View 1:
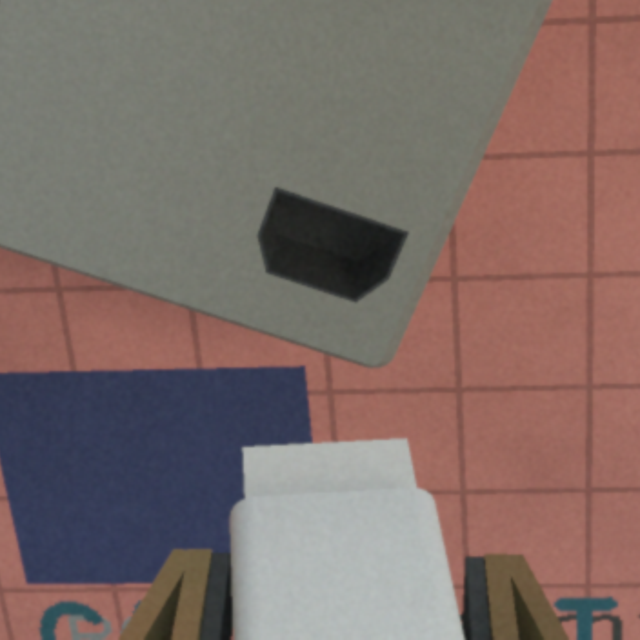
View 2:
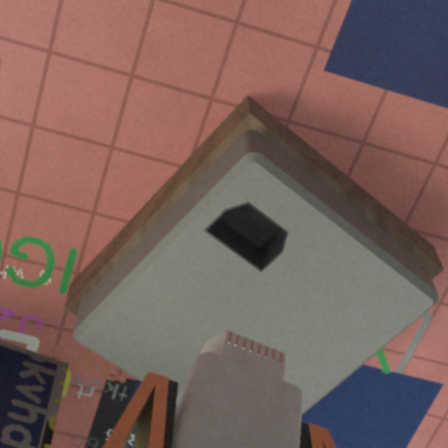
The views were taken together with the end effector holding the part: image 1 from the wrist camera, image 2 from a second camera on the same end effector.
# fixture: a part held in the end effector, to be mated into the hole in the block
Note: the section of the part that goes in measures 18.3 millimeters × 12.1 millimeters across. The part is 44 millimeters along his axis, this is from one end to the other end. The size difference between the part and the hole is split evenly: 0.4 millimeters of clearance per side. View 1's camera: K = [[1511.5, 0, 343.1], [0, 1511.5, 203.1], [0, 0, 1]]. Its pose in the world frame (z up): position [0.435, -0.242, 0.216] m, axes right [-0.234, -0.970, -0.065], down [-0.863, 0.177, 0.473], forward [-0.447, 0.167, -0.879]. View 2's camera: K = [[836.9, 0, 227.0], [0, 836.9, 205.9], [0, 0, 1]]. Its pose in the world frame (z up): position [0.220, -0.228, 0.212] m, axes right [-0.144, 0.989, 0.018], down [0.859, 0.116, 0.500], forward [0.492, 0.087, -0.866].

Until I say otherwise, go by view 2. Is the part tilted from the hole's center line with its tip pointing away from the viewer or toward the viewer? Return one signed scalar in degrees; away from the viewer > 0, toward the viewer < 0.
3

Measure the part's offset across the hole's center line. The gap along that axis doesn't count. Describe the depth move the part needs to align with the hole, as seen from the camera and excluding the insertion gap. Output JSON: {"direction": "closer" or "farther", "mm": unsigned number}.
{"direction": "farther", "mm": 2}

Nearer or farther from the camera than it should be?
nearer

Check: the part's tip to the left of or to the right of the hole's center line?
Left

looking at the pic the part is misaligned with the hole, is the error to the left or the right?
to the left

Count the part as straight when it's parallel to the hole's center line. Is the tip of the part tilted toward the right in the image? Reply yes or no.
yes

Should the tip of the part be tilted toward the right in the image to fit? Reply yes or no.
no

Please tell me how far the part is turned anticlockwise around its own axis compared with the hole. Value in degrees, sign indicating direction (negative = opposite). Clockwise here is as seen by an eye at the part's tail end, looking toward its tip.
19
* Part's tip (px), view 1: (325, 484)
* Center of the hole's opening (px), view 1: (326, 249)
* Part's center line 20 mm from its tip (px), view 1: (340, 608)
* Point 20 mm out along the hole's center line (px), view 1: (315, 324)
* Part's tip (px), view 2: (245, 362)
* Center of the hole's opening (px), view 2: (250, 234)
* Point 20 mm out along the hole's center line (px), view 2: (254, 278)
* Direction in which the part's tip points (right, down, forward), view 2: [0.12, -0.45, 0.88]
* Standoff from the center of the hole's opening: 52 mm
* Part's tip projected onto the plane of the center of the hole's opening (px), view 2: (237, 228)
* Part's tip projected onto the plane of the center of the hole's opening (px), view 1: (353, 252)
